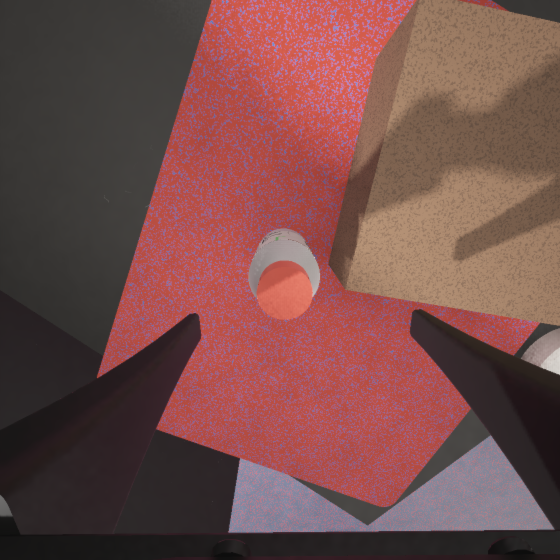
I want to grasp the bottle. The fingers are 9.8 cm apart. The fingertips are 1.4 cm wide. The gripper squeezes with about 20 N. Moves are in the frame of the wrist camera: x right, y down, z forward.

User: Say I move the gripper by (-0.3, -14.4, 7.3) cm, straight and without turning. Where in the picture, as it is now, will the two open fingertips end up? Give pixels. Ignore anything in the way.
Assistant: (224, 112) and (359, 109)

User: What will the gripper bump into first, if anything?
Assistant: The box
